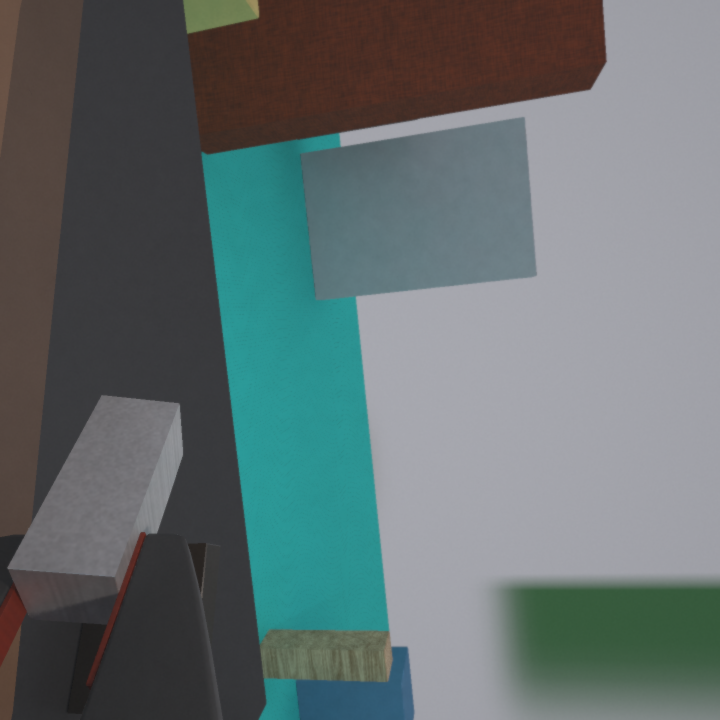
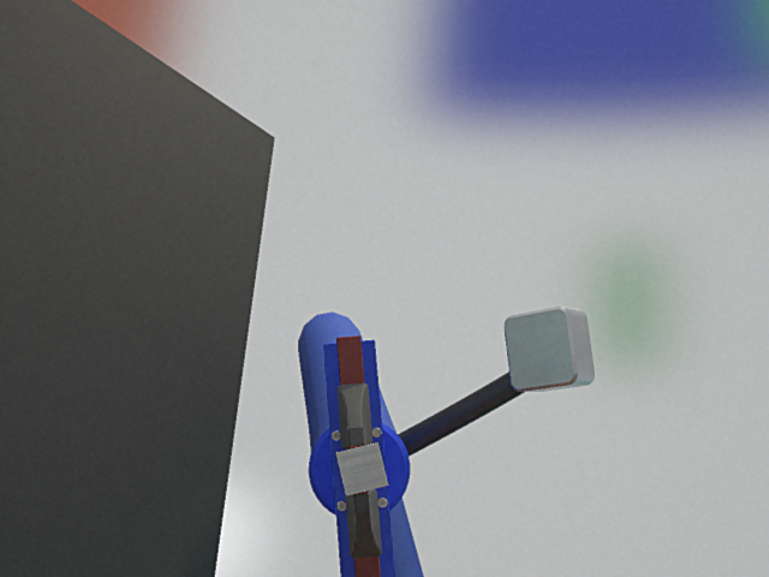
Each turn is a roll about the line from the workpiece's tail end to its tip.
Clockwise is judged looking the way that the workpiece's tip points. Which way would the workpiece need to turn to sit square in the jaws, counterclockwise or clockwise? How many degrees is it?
counterclockwise, 9°

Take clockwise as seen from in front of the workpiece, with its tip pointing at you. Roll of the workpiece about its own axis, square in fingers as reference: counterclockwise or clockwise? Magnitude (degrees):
counterclockwise, 9°

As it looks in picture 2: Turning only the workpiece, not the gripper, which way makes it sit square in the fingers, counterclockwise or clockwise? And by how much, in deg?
clockwise, 9°
